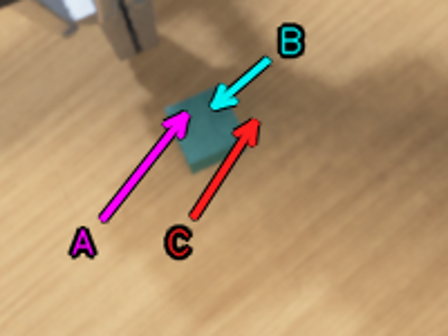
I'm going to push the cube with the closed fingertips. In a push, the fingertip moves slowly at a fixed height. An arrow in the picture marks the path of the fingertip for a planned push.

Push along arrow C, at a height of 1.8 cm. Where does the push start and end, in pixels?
From (194, 216) to (254, 123)

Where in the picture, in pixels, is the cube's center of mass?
(206, 130)

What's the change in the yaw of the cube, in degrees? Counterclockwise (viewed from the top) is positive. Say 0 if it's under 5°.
22
